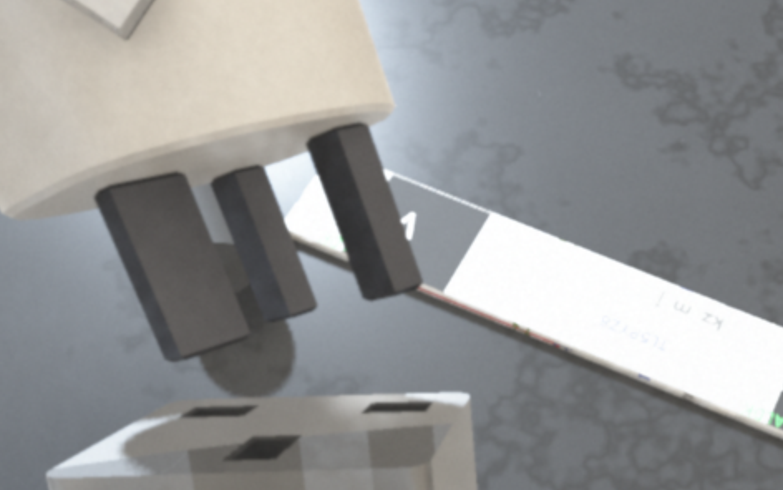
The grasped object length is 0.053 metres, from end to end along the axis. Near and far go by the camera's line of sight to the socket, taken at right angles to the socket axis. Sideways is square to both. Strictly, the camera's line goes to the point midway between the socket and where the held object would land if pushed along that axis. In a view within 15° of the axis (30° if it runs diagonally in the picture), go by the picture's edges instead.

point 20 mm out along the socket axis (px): (261, 254)
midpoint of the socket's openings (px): (285, 429)
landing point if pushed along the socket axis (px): (284, 429)
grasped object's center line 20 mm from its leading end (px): (199, 150)
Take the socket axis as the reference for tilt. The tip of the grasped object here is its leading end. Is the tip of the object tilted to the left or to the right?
The tip is tilted to the right.
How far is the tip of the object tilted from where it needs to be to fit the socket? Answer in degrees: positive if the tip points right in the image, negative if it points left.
+14°
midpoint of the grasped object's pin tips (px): (271, 330)
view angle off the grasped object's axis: 87 deg
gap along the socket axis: 11.6 mm
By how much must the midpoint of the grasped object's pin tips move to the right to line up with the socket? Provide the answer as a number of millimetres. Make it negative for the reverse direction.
+0.1
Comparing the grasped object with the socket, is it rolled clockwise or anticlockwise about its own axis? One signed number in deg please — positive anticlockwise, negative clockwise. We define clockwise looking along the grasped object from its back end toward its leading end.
-41
